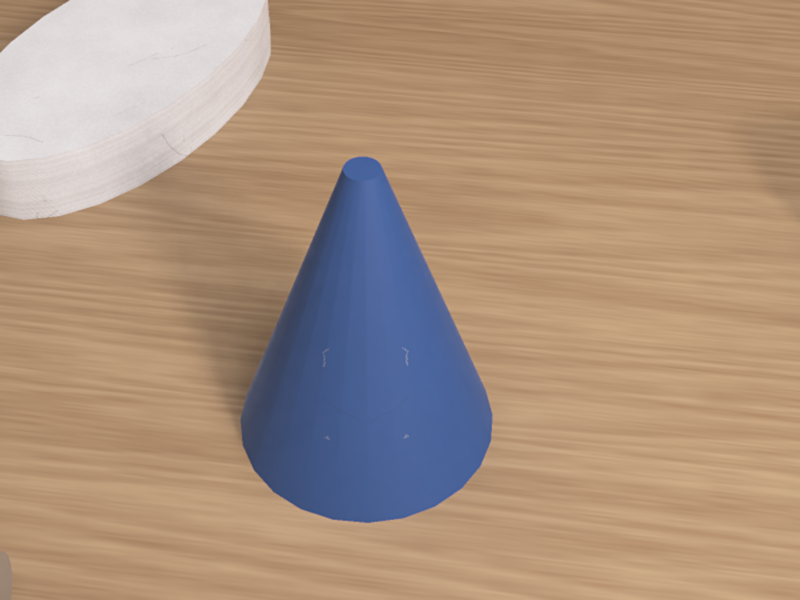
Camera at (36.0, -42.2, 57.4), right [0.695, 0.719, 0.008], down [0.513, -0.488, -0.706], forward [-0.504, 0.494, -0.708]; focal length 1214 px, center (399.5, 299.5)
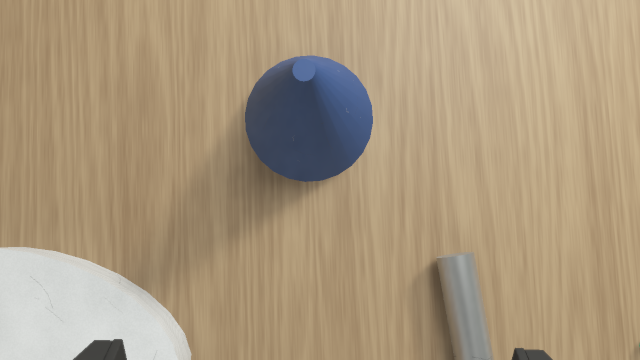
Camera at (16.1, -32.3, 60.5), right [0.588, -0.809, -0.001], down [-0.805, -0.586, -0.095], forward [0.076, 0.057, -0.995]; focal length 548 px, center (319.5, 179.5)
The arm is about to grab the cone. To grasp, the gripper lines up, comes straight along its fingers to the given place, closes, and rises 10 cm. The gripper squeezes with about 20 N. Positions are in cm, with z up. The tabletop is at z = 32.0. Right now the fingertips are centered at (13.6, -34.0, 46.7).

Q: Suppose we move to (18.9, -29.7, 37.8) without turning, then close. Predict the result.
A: The fingers miss it, and close on air.

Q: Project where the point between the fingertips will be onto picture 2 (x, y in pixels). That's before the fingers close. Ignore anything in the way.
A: (309, 142)

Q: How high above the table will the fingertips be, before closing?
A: 5.8 cm

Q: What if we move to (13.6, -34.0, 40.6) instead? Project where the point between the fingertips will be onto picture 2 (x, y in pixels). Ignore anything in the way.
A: (318, 317)

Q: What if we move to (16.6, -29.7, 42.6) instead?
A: (265, 173)
